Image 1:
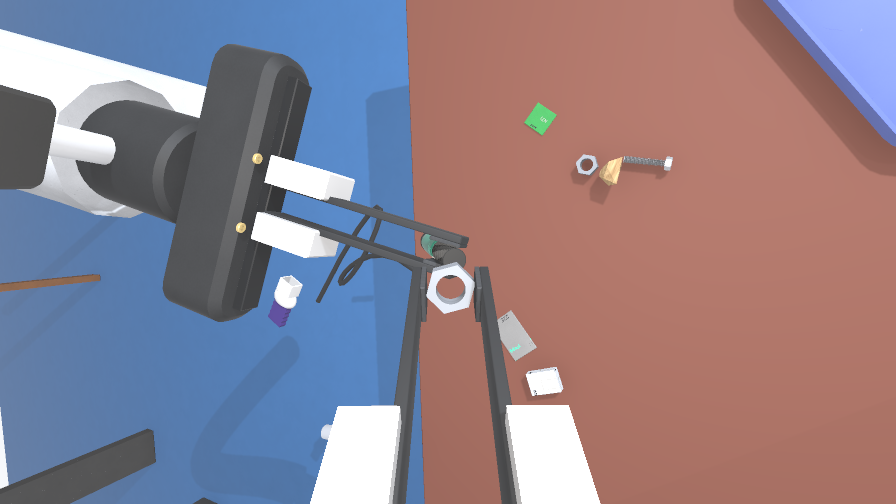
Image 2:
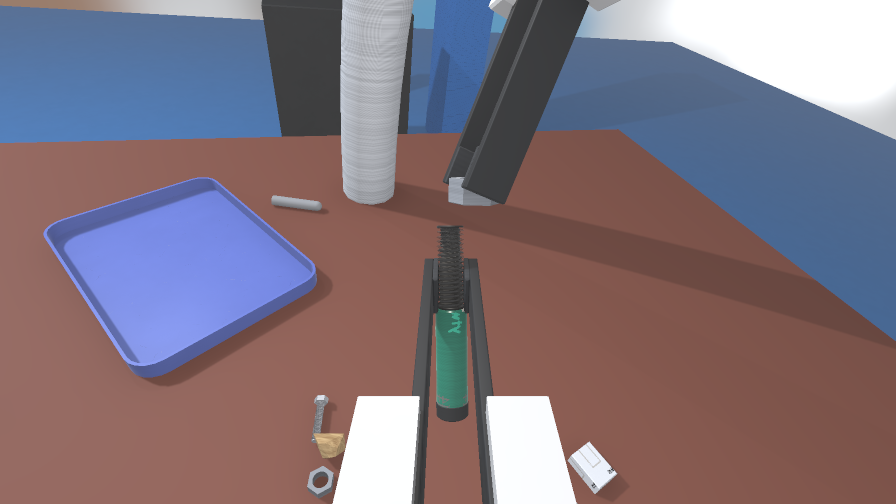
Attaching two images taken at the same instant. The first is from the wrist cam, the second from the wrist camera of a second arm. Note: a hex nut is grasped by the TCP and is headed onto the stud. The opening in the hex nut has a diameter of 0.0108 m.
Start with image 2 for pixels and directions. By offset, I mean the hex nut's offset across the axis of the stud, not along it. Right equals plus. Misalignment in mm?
8.8 mm
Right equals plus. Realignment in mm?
-8.8 mm
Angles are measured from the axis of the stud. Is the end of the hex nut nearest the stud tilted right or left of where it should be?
left
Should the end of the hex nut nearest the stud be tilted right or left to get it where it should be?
right
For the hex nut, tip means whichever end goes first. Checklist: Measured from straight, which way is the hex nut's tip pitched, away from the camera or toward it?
The tip is pitched 10.1° away from the camera.
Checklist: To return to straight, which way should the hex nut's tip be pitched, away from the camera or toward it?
The tip should be pitched 10.1° toward the camera.
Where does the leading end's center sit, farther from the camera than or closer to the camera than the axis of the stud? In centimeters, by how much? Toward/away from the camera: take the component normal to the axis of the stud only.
closer, 0.04 cm
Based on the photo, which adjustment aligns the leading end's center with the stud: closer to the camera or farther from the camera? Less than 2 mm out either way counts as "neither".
neither
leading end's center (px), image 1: (450,285)
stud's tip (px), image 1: (454,260)
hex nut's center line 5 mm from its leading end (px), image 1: (450,287)
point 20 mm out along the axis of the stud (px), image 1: (465,269)
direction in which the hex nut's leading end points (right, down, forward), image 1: [0.00, -0.12, 0.99]
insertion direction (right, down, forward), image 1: [-0.18, -0.14, 0.97]
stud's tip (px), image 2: (450,225)
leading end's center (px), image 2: (474,202)
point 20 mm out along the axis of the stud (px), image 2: (449,168)
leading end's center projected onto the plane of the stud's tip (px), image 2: (474,225)
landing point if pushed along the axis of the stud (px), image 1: (446,280)
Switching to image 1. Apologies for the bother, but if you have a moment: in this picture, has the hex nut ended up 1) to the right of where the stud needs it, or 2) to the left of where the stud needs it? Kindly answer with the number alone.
2
